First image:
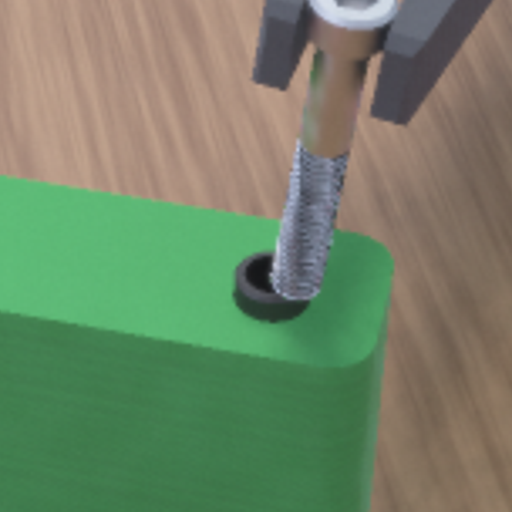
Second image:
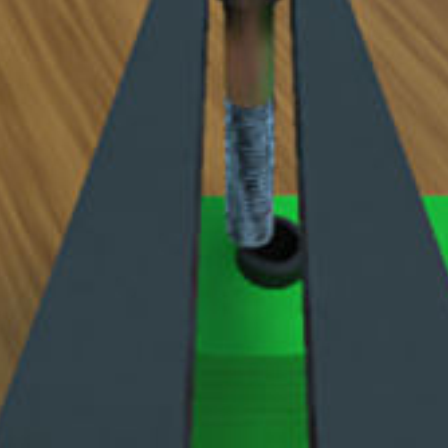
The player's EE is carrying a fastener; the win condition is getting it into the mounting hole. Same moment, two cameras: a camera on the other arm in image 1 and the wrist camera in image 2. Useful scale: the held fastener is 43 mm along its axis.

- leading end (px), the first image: (296, 283)
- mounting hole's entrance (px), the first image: (272, 274)
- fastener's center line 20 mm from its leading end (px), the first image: (321, 158)
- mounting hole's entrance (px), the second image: (274, 241)
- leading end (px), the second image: (249, 230)
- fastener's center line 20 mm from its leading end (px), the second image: (249, 109)
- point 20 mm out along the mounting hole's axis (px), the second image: (293, 126)
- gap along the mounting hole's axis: 0 mm
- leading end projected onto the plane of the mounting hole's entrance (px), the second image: (249, 232)
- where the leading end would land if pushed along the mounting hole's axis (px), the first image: (295, 286)
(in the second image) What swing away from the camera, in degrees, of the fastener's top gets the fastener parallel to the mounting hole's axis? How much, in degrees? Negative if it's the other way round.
-1
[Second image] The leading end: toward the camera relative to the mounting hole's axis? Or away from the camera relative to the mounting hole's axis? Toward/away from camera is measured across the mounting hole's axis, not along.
away
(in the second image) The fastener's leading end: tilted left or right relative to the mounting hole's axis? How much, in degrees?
6° right
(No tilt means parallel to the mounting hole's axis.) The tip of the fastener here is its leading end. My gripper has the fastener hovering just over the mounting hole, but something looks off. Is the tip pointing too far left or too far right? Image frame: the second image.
Too far right.
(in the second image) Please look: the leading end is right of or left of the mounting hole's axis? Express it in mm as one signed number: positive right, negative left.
-3
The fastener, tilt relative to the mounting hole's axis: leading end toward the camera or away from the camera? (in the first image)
away
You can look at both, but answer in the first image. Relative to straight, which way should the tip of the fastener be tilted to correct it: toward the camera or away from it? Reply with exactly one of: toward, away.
toward
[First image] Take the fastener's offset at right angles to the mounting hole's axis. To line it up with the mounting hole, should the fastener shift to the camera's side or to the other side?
the other side
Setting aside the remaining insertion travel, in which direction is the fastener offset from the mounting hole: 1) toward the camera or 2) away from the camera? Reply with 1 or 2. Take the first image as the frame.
1
